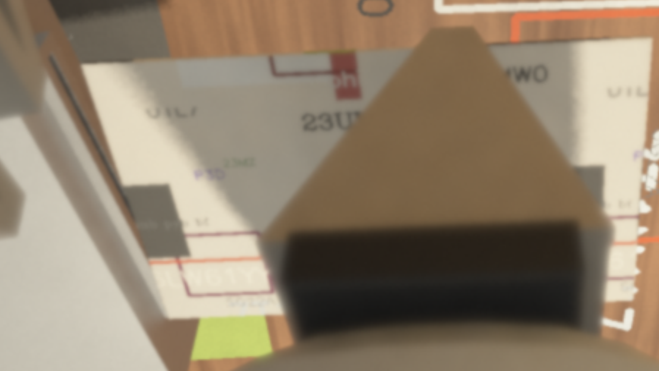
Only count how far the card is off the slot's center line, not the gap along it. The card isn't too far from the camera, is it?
No, it isn't.
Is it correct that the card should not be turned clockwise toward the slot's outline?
Yes
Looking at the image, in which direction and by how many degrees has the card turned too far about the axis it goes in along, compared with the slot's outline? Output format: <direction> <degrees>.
clockwise 4
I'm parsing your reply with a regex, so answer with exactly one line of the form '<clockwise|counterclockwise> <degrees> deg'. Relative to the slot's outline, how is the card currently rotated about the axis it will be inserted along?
clockwise 4 deg
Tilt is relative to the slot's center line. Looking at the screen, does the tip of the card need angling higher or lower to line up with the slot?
Lower
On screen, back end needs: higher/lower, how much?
Higher, 7°
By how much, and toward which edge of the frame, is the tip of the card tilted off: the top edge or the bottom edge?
7° toward the top edge
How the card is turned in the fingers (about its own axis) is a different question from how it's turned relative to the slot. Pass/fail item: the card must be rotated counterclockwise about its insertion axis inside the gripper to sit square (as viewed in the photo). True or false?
True
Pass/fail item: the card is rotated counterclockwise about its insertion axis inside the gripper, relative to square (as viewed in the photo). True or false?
False
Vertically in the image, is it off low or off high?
Low
